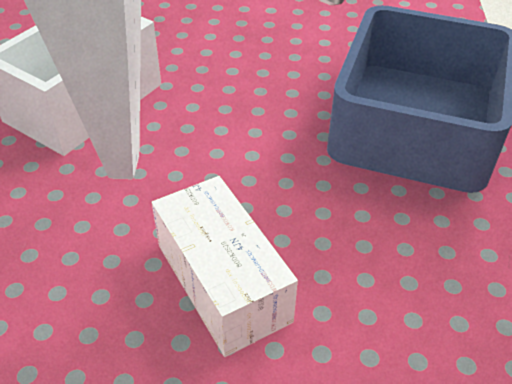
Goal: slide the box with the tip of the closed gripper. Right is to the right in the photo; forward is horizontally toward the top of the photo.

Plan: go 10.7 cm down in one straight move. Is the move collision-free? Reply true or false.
true
